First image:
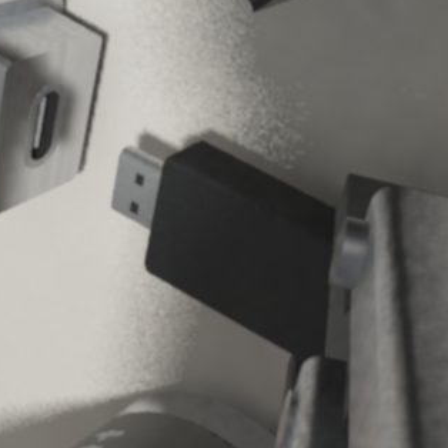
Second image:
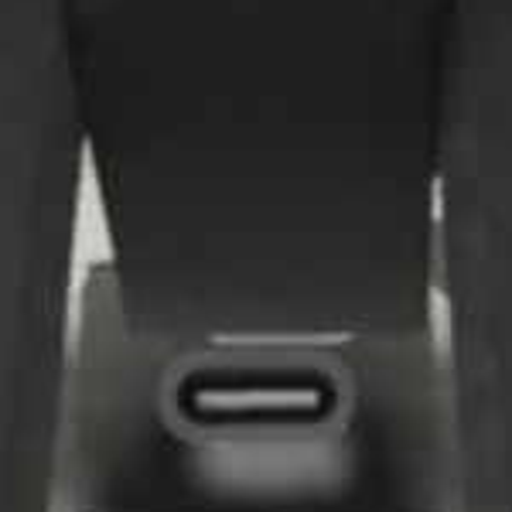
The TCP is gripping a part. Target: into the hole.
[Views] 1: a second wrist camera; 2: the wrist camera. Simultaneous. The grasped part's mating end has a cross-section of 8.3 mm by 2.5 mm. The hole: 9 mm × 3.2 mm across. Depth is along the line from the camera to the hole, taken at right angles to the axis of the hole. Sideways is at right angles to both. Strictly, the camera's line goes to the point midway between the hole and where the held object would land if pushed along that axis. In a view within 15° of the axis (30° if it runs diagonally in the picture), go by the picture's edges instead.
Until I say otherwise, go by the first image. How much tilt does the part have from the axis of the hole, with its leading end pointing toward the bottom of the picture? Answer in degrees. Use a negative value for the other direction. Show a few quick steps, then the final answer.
Leading end at [120, 177]
20 mm back along its center line: [269, 257]
If it were straight, that would be at [264, 265]
The difference has a component of 9.4 px toward the top of the picture
At about 9.73 px/mm, that's 9.4 / 9.73 = 1.0 mm
Its tail end leans asin(1.0 / 20) = 3° that way, so its leading end points toward the bottom of the picture
=> +3

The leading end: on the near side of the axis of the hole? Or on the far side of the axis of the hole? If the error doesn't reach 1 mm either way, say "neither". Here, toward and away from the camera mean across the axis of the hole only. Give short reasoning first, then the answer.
The first image: leading end at [120, 177], hole at [44, 126]
The second image: leading end at [281, 320], hole at [256, 396]
Let g be the gap along the axis, d the offset away from the first image's camera, and s the offset downward in the first image
s ≈ 0.4 mm
In the first image it looks 9.8 mm out along the axis: 0.83 g + 0.56 d = 9.8
In the second image it looks 1.2 mm across the axis (right is positive): 0.62 d + 0.78 s = 1.2
Solving: g = 10.8 mm, d = 1.4 mm
=> Far side

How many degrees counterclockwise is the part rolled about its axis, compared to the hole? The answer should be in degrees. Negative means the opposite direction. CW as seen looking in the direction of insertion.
-1
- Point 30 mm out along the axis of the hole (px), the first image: [255, 255]
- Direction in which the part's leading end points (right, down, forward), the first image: [-0.86, -0.40, 0.31]
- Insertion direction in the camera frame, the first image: [-0.84, -0.44, 0.33]
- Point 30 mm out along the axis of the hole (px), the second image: [258, 218]
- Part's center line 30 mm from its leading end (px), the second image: [263, 92]
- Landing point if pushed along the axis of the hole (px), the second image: [279, 378]
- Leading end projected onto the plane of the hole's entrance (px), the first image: [49, 133]

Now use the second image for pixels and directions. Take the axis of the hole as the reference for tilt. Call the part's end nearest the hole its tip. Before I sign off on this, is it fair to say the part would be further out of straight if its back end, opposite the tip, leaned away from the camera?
Yes

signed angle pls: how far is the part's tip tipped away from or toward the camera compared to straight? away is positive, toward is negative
-2°
